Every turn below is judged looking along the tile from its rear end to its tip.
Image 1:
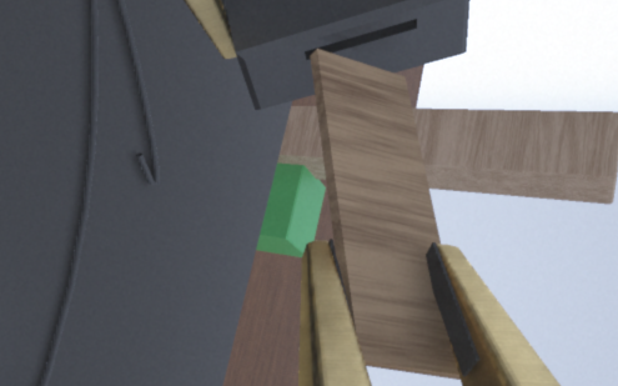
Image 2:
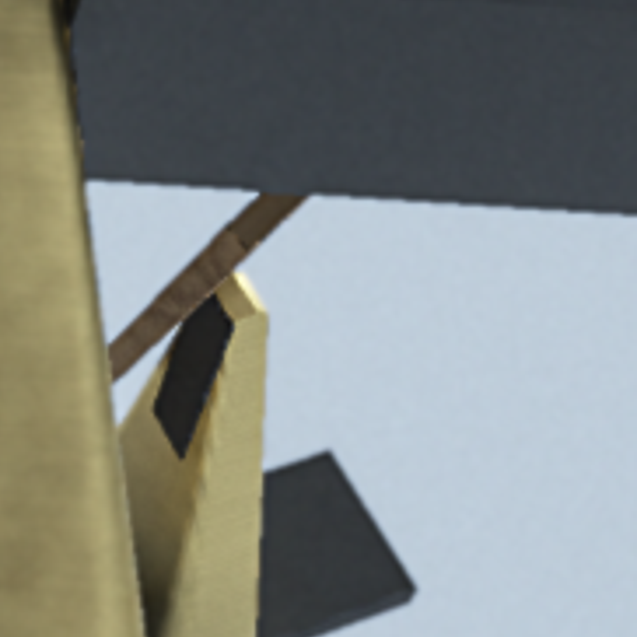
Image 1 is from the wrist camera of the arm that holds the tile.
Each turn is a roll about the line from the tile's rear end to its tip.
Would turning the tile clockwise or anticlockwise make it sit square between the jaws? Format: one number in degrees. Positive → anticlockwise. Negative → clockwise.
22
